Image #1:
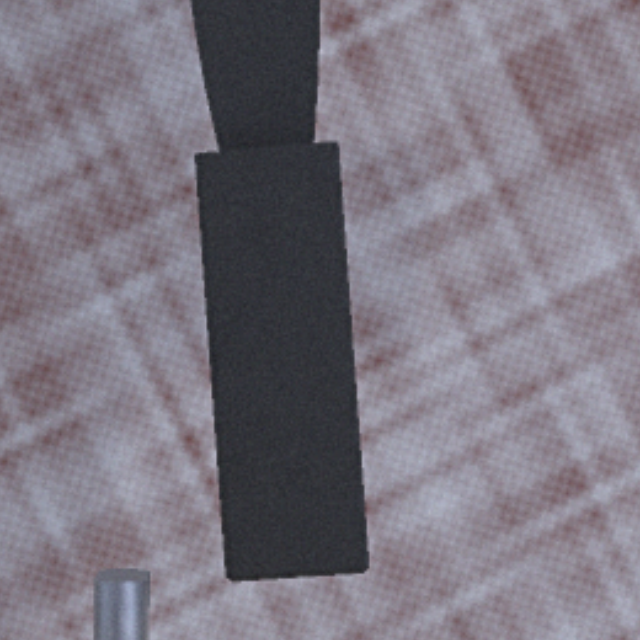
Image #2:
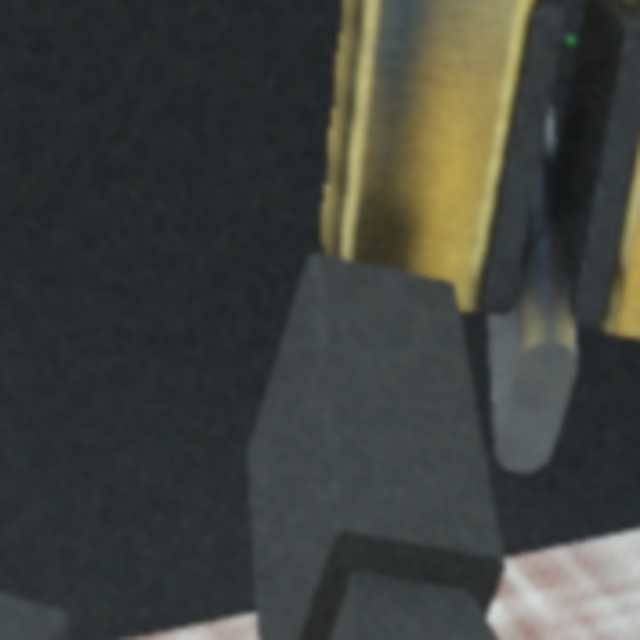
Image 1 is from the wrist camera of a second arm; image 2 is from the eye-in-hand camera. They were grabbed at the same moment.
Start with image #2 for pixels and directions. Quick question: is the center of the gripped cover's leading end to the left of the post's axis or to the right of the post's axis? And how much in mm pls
9 mm left
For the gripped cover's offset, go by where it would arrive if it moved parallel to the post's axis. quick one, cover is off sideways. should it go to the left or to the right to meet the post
to the right
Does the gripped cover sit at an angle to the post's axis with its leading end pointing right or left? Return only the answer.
Left
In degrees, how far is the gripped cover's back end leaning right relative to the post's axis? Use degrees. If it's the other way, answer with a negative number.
5
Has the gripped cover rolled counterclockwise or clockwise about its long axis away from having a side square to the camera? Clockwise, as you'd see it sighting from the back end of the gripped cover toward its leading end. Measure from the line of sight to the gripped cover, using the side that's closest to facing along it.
Clockwise
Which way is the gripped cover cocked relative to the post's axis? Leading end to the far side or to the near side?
Near side
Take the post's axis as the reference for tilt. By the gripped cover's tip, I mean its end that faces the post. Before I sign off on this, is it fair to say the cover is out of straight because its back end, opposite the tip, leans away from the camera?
Yes
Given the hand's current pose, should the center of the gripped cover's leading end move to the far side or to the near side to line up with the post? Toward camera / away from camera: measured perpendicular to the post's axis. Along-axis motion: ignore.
Far side
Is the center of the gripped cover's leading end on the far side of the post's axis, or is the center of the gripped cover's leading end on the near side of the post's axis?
Near side
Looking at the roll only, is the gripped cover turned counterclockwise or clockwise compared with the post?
Clockwise
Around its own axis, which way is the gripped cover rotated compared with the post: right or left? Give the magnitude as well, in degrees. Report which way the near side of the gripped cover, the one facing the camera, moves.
3 deg right
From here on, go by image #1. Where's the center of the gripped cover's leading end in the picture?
(297, 569)
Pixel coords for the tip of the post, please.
(122, 575)
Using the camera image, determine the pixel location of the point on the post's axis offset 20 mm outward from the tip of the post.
(127, 217)
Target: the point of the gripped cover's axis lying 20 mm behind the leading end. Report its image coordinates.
(271, 210)
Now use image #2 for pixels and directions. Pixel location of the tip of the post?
(536, 407)
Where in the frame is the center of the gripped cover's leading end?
(349, 369)
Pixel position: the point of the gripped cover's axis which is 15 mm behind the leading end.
(370, 552)
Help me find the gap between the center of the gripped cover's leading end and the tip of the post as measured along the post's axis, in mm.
1
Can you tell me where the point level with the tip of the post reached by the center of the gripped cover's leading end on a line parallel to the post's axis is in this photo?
(349, 363)
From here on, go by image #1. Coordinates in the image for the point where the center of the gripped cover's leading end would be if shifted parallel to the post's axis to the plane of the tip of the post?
(297, 579)
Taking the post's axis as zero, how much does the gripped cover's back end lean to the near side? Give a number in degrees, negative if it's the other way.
-1
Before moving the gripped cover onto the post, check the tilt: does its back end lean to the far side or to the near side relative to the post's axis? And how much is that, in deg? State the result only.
1 deg to the far side
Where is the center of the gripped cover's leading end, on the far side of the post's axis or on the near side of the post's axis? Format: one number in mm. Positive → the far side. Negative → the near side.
0
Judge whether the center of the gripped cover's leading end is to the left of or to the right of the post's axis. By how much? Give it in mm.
10 mm right
